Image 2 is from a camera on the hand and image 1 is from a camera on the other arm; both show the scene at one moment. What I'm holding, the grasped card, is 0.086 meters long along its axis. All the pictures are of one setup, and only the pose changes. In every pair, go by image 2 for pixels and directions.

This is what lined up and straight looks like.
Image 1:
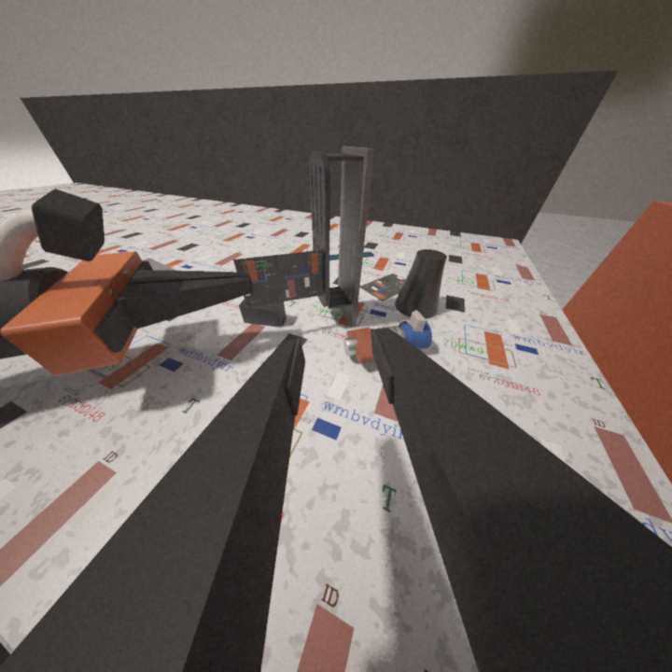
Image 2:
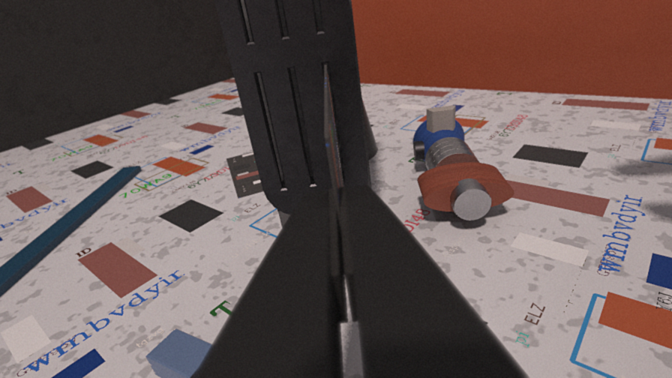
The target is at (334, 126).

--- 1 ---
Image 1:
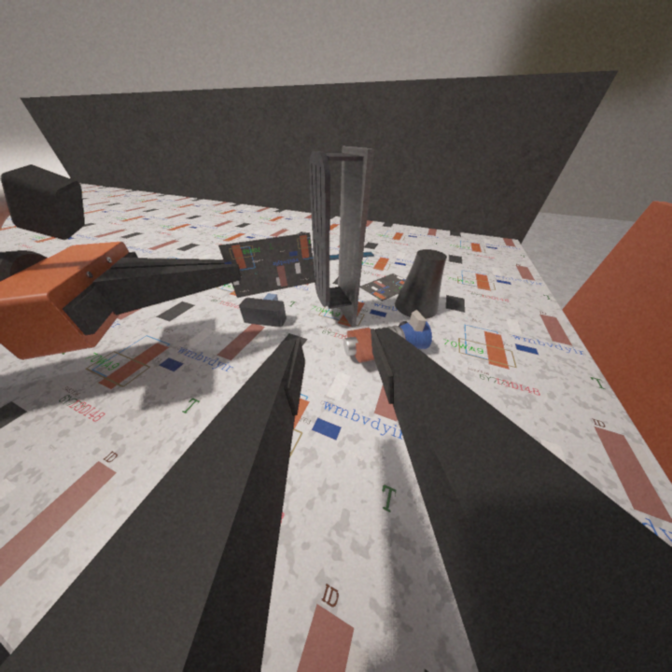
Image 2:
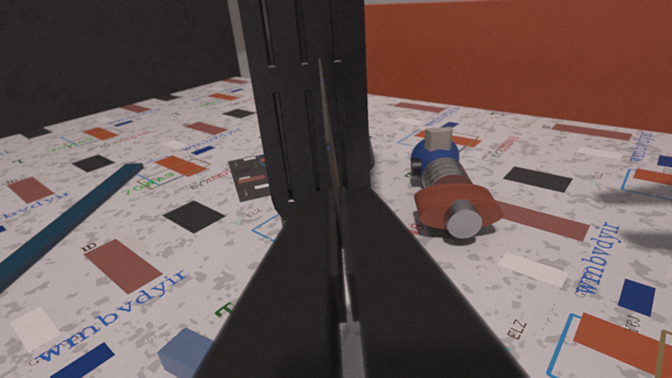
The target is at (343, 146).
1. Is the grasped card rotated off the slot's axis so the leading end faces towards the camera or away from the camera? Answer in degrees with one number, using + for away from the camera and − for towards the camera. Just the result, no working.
-2
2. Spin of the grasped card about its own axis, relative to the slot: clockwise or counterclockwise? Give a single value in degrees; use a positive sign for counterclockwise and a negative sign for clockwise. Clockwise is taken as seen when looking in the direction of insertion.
4
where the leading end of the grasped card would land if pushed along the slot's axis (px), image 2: (328, 115)

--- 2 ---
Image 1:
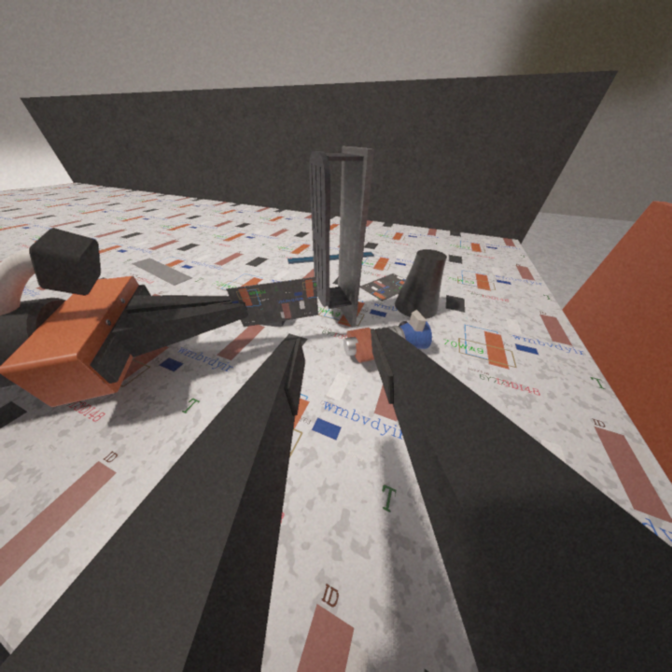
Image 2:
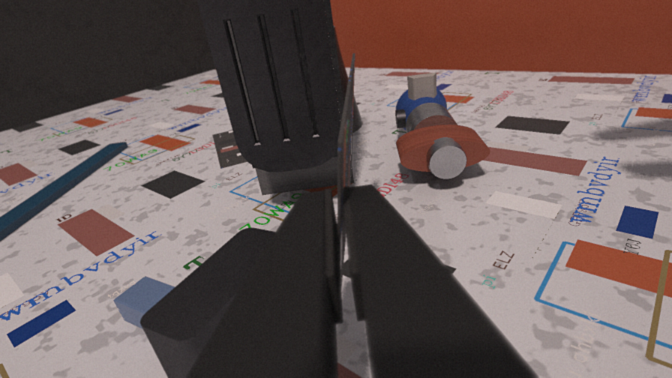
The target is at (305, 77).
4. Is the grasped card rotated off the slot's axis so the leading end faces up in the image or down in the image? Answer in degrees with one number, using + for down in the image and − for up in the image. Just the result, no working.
-4
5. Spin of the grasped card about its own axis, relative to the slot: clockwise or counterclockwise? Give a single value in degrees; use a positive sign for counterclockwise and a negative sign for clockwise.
-8
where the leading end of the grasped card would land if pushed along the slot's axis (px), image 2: (350, 109)

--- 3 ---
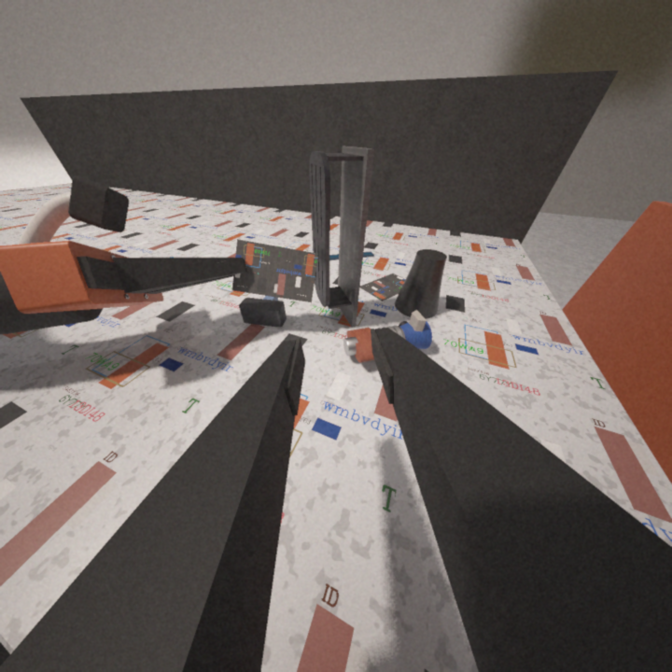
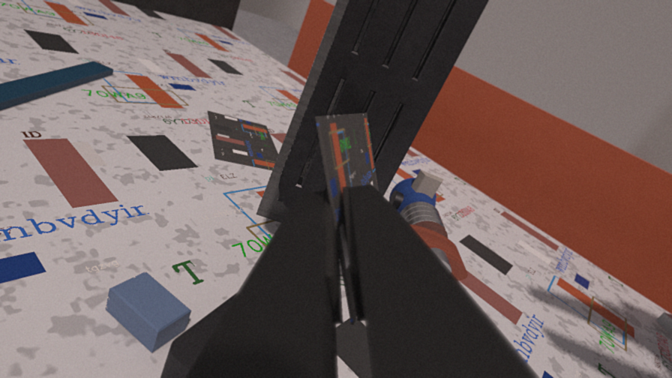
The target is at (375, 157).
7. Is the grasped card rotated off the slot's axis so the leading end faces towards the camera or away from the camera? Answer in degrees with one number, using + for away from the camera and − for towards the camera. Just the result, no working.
19
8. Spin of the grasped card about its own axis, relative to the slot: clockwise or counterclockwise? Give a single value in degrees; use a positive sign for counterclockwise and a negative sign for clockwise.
34
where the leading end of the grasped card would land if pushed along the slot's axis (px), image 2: (372, 164)
